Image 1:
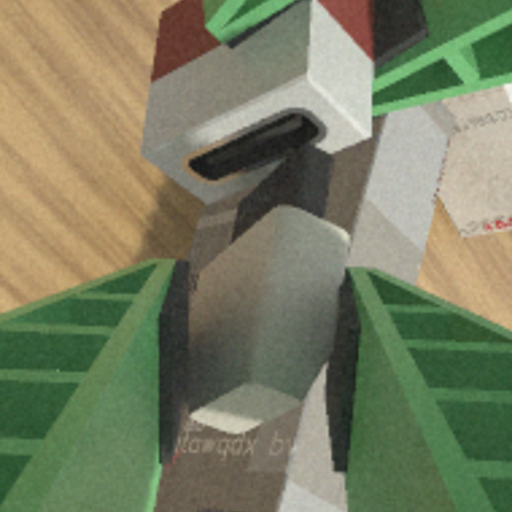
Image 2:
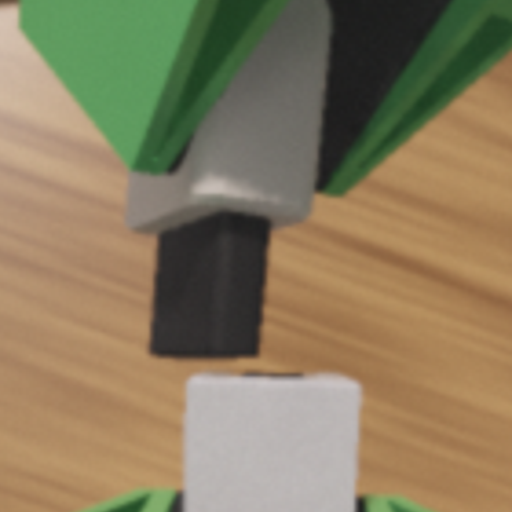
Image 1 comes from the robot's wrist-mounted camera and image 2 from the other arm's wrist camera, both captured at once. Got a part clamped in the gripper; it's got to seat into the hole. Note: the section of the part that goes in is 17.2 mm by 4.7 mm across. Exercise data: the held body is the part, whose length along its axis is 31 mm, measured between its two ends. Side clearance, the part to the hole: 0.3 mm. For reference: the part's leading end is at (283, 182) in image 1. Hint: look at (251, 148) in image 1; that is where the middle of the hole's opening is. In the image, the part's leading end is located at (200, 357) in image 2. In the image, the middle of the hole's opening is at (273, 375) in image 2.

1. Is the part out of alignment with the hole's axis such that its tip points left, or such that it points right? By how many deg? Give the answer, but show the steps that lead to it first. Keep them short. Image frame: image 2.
Tip at (200, 357)
20 mm back along its center line: (221, 103)
If it were straight, that would be at (205, 99)
The difference has a component of 16.1 px right
At about 12.48 px/mm, that's 16.1 / 12.48 = 1.3 mm
Its rear end leans asin(1.3 / 20) = 4° that way, so its tip points left
Final answer: 4° left
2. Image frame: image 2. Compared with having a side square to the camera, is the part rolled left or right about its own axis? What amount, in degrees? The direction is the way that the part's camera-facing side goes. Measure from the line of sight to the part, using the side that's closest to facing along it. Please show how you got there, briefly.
Across its tip, its midline runs from (173, 354) to (226, 360)
Square to the camera, that would run from (172, 354) to (228, 359)
So it's rolled about 19° right
Final answer: 19° right
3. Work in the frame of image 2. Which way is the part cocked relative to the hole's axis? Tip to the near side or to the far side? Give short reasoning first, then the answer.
Tip at (200, 357)
20 mm back along its center line: (221, 103)
If it were straight, that would be at (205, 99)
The difference has a component of 3.0 px to the far side
At about 2.37 px/mm, that's 3.0 / 2.37 = 1.3 mm
Its rear end leans asin(1.3 / 20) = 4° that way, so its tip points to the near side
Final answer: near side
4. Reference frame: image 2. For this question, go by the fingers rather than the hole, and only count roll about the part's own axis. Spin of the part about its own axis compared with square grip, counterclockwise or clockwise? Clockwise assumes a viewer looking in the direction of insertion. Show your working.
Across its tip, its midline runs from (173, 354) to (226, 360)
Square in the fingers, that would run from (181, 354) to (218, 360)
So it's rolled about 29° clockwise
Final answer: clockwise
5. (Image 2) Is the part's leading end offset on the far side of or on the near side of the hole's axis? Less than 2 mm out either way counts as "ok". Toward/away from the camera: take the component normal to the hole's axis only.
ok
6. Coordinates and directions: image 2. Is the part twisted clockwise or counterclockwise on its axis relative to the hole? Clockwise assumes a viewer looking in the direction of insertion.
counterclockwise
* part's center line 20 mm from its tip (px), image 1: (258, 323)
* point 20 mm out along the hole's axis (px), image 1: (238, 294)
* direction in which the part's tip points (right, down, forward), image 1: [0.17, -0.90, 0.40]
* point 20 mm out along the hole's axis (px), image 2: (282, 119)
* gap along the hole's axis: 1.3 mm
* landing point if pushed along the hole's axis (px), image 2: (199, 373)
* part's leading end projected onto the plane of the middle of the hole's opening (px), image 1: (284, 173)
